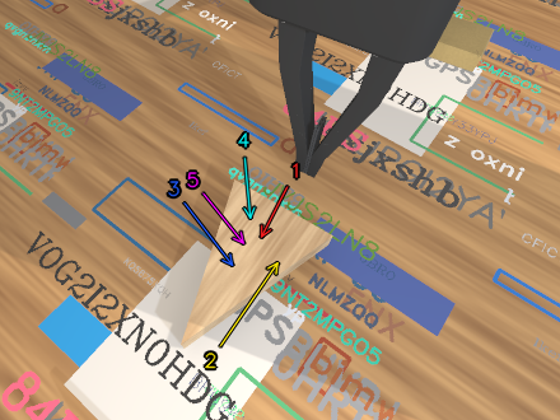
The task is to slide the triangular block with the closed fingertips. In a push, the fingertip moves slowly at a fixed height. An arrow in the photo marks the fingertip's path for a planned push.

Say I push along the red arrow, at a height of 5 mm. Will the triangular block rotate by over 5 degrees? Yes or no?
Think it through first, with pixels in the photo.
The push goes from [287, 186] to [261, 236].
In the photo, it goes mostly down.
The center of mass is at [251, 252].
The push's line passes through the center of mass.
Pushing down, through the center of mass, slides it with almost no turn.
Answer: No
